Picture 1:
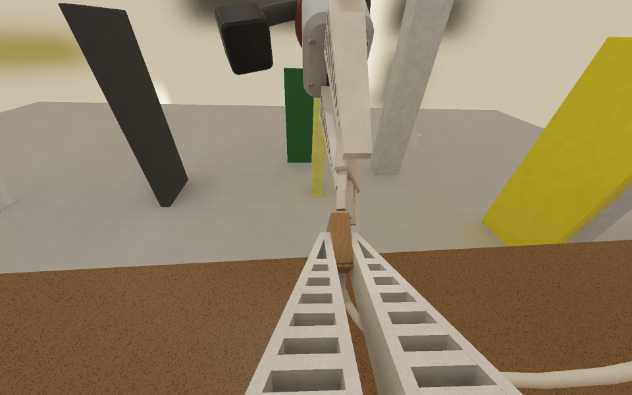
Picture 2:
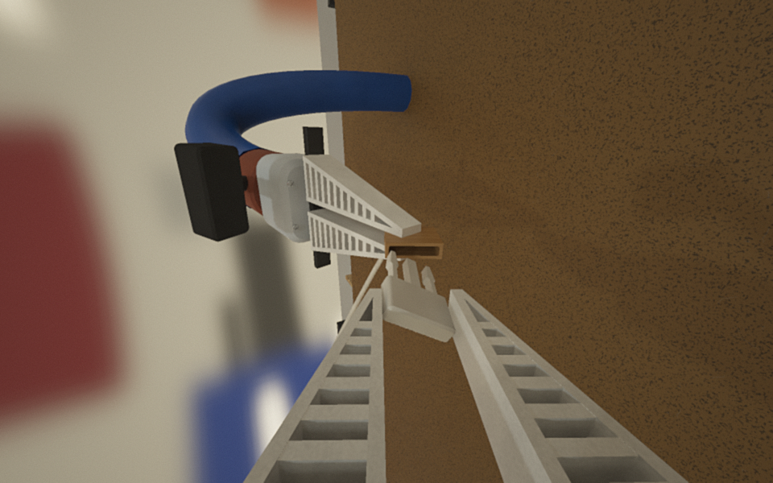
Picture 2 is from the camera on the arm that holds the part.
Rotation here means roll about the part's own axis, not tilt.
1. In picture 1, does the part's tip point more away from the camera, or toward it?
toward
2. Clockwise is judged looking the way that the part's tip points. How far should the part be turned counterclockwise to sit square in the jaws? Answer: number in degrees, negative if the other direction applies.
25.9
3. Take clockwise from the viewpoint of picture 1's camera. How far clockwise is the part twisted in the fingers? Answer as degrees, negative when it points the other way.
-25.9
